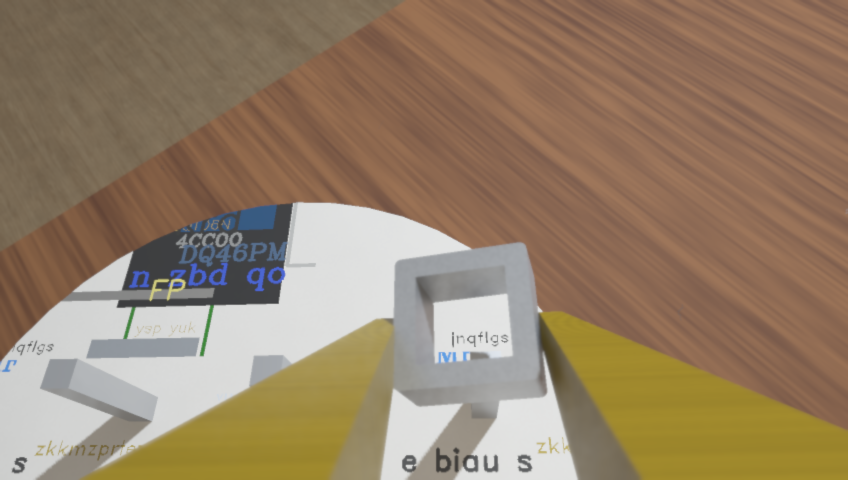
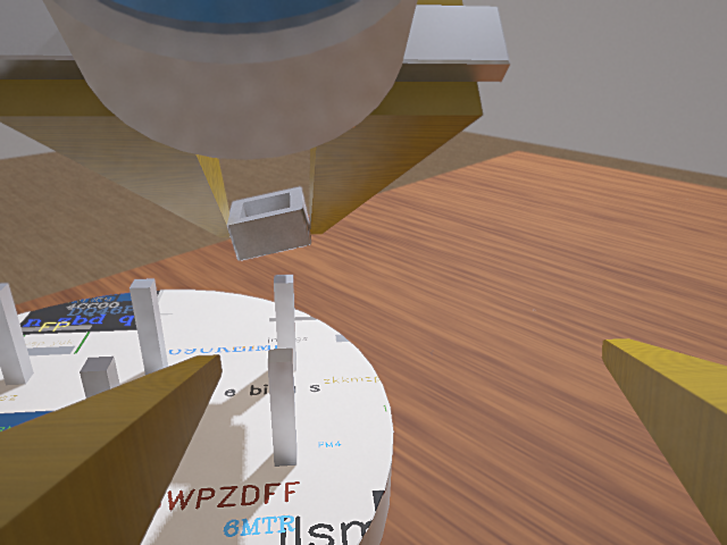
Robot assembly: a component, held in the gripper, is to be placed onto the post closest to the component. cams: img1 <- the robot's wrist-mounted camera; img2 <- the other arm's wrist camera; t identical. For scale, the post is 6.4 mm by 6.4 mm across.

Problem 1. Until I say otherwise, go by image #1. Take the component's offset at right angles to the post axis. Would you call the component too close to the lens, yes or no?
No
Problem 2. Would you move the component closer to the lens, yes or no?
Yes
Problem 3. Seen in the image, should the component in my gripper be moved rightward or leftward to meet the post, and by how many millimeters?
Rightward, 2.2 mm
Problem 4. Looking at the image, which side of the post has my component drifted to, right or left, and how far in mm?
Left, 2.2 mm
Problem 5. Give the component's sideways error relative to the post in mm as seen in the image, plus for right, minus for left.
-2.2 mm
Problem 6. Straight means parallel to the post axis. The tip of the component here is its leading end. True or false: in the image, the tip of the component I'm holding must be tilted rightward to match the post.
False
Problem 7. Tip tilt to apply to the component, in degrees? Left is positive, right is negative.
+11.7°
